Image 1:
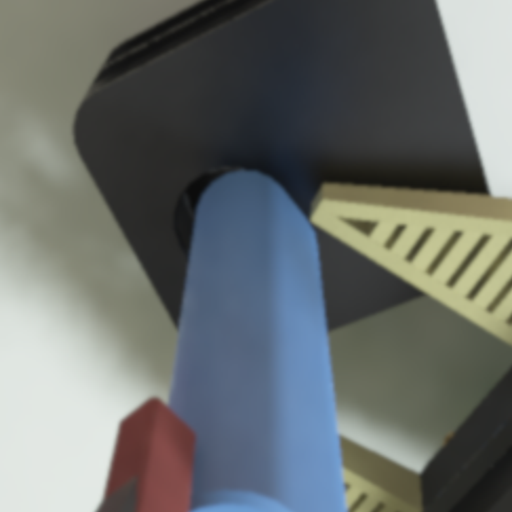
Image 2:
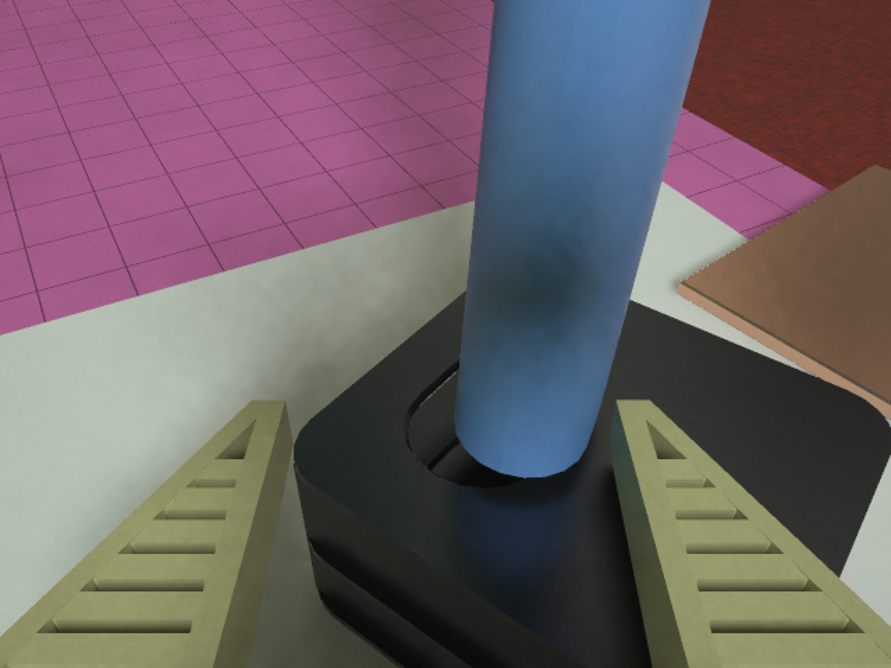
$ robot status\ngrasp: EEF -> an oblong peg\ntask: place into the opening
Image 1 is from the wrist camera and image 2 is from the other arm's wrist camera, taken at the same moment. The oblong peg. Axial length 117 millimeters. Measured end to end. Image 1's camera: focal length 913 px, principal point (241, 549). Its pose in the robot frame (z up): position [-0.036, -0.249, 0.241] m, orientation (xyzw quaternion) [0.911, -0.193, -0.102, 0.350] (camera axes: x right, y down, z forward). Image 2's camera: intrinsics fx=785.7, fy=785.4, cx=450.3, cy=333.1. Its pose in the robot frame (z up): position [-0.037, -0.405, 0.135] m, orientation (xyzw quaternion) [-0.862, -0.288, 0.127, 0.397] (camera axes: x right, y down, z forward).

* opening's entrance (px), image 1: (237, 241)
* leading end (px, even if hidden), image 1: (257, 233)
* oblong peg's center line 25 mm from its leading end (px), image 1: (256, 280)
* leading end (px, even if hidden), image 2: (528, 410)
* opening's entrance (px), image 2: (496, 411)
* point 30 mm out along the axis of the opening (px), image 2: (506, 265)
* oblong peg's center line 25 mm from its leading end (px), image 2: (551, 290)
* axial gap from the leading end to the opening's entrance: 2.7 mm
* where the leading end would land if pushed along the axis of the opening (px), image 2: (527, 422)
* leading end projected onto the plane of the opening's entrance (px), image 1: (257, 228)

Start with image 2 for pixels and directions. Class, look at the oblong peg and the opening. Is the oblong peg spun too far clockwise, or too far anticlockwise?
anticlockwise

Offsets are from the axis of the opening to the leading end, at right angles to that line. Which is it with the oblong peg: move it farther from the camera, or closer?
Move it farther from the camera, 1.9 mm.

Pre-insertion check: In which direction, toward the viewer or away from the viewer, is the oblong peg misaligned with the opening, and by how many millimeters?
Toward the viewer, 1.9 mm

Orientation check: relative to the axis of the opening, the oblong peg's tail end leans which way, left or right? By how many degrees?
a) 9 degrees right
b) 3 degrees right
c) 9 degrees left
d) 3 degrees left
b

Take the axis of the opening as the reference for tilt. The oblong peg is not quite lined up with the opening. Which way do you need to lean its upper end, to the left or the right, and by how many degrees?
To the left, 3°

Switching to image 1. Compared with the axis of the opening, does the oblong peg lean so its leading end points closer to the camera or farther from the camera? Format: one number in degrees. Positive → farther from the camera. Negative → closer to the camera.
3

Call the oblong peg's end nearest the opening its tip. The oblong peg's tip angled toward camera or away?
away
